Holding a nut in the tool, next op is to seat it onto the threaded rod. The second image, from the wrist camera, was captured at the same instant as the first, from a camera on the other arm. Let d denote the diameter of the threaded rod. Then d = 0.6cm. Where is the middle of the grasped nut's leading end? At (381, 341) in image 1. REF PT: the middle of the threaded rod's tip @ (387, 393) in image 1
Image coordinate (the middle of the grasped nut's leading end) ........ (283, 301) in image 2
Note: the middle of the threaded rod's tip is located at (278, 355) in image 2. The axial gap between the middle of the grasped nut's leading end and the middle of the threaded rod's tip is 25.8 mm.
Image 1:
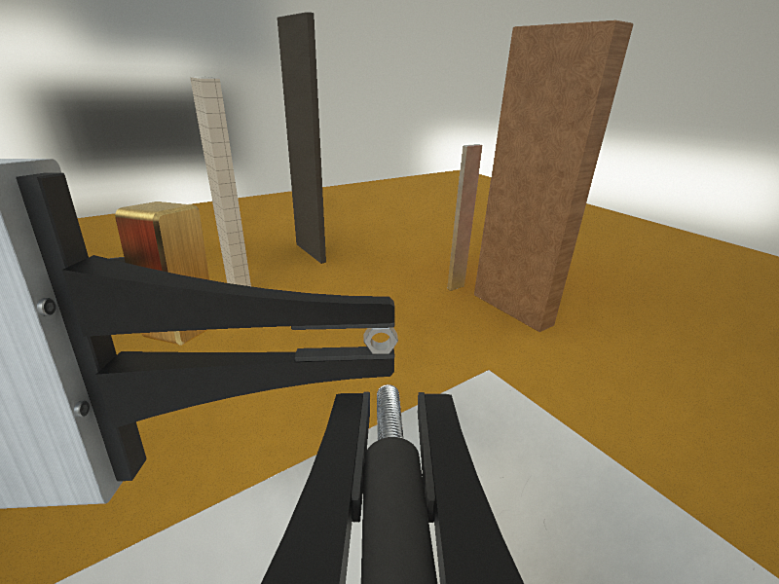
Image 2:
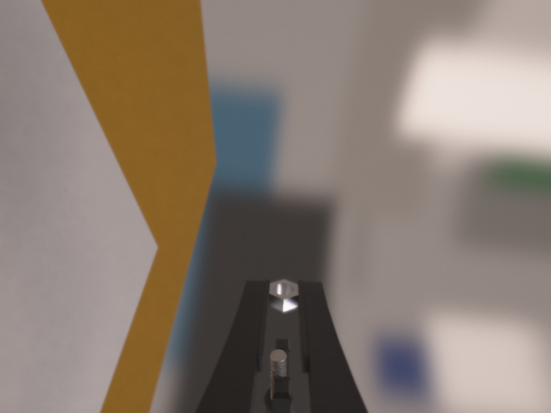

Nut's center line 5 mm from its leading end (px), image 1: (380, 334)
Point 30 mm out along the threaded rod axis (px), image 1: (384, 339)
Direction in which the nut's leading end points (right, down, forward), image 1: [0.06, 0.41, -0.91]
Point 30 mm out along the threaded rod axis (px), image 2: (278, 288)
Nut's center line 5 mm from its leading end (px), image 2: (283, 289)
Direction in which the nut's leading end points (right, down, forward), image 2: [-0.04, 0.93, 0.38]
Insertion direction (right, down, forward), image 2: [0.00, 0.93, 0.36]
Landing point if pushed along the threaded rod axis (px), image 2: (282, 358)
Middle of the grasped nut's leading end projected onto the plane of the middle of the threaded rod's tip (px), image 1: (382, 388)
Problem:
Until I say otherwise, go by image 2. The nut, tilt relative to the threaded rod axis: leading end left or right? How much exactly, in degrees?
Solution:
Left, 2°
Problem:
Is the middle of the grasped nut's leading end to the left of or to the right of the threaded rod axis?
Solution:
Right
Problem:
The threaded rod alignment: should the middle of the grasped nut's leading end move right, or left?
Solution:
Left
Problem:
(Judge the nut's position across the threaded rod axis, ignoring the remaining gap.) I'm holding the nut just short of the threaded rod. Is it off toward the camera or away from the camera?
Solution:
It's off toward the camera.
